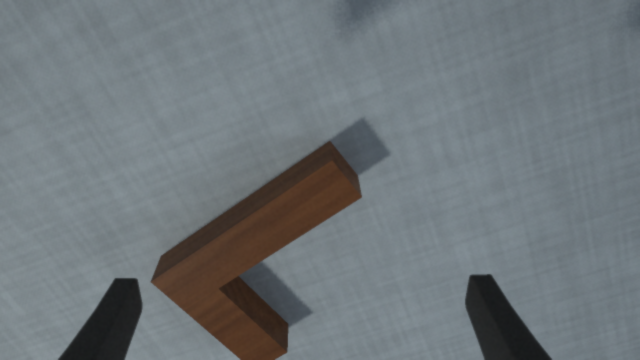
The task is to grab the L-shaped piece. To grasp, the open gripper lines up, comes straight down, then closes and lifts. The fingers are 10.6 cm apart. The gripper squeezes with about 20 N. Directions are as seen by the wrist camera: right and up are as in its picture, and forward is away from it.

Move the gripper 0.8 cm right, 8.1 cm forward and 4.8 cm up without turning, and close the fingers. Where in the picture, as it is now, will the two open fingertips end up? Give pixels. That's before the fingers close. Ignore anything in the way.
[216, 155] and [437, 154]

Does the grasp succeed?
No.

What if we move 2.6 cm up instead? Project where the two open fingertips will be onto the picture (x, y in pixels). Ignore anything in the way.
[140, 212] and [467, 209]

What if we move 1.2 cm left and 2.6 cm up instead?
[102, 213] and [429, 210]

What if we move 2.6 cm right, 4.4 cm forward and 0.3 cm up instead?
[242, 262] and [501, 259]

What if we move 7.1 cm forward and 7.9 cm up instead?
[194, 86] and [423, 86]
